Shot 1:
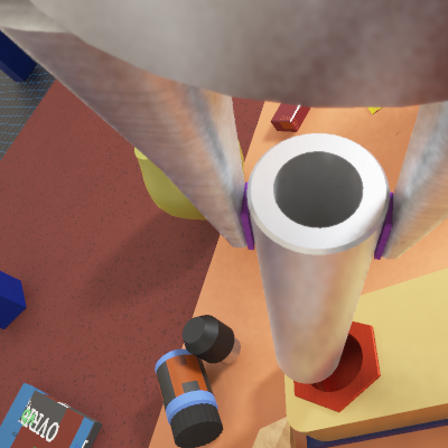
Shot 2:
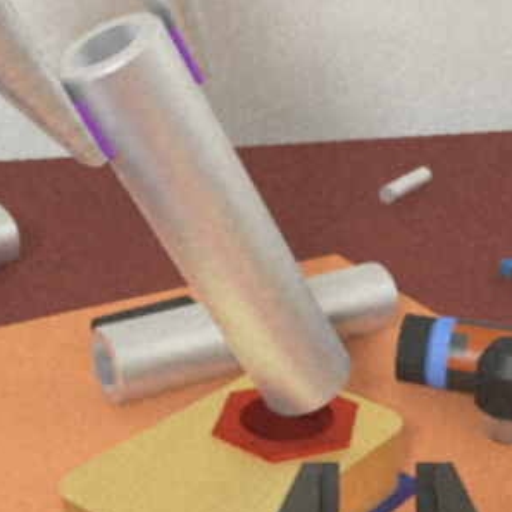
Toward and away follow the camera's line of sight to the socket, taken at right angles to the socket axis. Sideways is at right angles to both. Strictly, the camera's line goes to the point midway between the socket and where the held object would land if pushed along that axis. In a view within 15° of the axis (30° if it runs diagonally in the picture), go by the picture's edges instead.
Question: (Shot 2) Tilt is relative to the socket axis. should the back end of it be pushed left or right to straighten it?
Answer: right
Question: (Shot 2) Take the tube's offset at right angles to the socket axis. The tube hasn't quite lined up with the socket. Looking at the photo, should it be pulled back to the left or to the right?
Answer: It should be pulled back to the left.
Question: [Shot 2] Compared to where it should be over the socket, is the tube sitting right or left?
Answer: right
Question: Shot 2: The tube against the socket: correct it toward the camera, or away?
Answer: toward the camera
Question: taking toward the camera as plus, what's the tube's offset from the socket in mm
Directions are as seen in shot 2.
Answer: -4.0 mm
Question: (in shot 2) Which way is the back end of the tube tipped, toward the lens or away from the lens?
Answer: Toward the lens
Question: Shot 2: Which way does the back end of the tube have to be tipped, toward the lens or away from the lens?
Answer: Away from the lens
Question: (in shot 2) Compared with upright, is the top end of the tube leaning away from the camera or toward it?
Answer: toward
